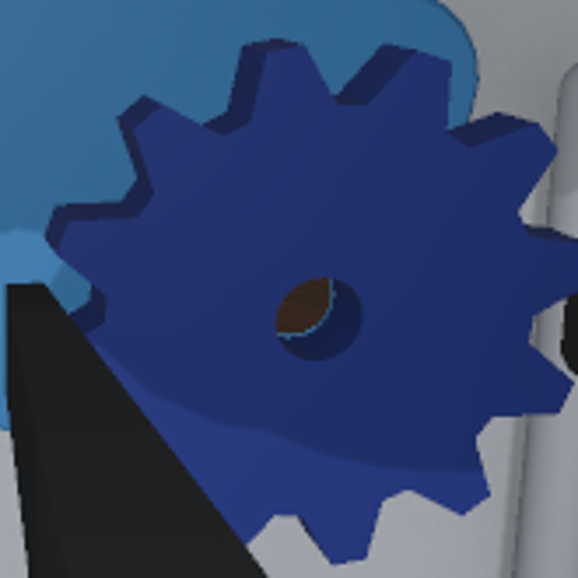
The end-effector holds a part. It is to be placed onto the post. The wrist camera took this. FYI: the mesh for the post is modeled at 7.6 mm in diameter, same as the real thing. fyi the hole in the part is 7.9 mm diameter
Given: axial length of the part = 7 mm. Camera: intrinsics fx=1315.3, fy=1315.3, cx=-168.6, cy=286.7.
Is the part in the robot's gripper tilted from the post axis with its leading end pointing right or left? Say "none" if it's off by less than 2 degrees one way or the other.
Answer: none
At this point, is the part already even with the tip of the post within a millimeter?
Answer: Yes
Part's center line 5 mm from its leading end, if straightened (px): [311, 312]
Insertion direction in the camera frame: [0.00, -0.27, 0.96]
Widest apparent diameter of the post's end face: 82 px
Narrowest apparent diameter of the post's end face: 73 px
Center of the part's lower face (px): [292, 297]
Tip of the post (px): [291, 297]
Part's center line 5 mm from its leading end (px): [310, 312]
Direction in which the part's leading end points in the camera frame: [0.00, -0.27, 0.96]
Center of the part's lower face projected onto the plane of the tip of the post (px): [291, 297]
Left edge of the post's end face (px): [252, 297]
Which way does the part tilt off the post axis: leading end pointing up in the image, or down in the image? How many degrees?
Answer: 0 degrees
